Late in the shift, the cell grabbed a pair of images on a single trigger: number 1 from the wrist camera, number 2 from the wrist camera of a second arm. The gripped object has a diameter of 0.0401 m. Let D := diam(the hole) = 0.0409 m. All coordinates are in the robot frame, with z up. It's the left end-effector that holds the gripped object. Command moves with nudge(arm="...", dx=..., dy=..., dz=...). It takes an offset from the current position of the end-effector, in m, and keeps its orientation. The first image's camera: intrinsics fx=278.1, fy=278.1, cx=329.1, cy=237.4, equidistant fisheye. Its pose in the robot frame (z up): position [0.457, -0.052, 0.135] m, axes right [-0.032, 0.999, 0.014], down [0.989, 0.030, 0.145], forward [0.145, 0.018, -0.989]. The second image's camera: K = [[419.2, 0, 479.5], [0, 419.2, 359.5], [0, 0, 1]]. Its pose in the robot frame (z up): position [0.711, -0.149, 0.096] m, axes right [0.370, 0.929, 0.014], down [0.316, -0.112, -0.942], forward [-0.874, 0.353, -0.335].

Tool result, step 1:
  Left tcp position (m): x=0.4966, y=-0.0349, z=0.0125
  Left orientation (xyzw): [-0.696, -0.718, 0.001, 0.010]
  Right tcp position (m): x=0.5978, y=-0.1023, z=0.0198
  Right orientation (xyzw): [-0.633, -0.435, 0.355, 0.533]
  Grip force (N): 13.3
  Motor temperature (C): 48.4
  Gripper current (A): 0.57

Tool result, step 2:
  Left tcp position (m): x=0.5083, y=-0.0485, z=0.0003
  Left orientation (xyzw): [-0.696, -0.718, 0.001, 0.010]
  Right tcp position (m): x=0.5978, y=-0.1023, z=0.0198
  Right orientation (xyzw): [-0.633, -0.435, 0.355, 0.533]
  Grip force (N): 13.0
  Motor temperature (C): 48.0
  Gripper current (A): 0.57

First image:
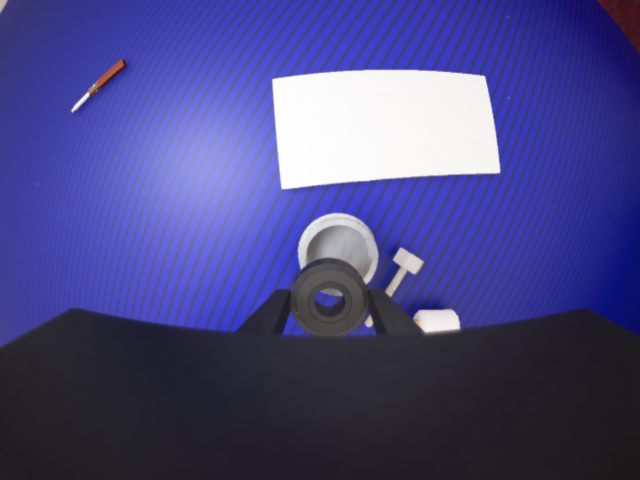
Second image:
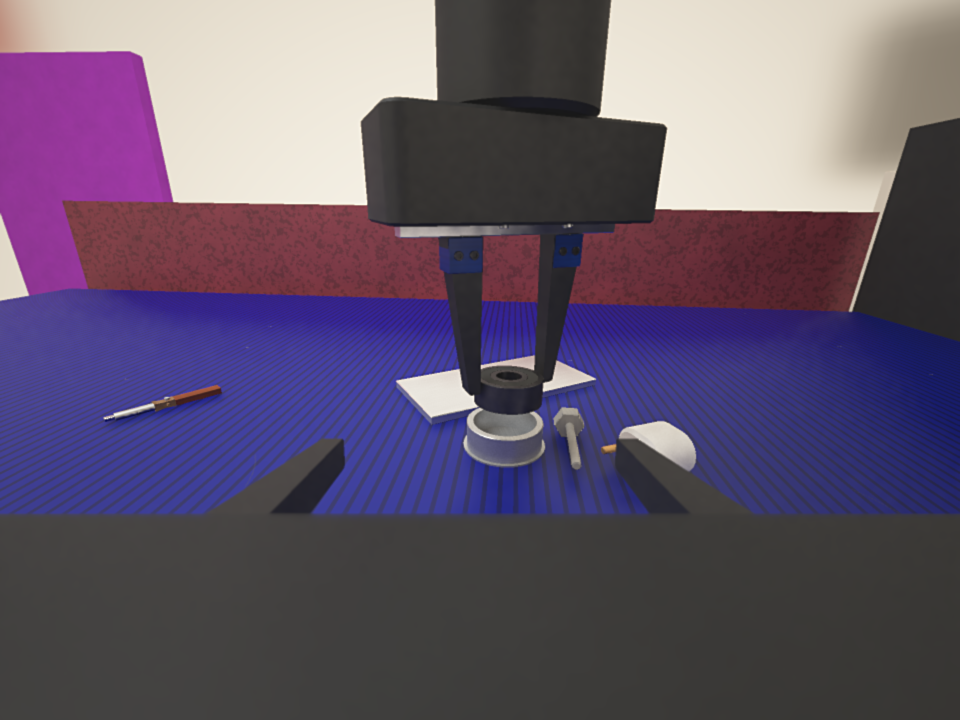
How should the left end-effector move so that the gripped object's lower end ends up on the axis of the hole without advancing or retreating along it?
nudge(arm="left", dx=-0.0151, dy=0.0060, dz=0.0000)
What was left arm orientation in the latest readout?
[-0.696, -0.718, 0.001, 0.010]
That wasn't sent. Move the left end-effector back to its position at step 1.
nudge(arm="left", dx=-0.0117, dy=0.0136, dz=0.0122)
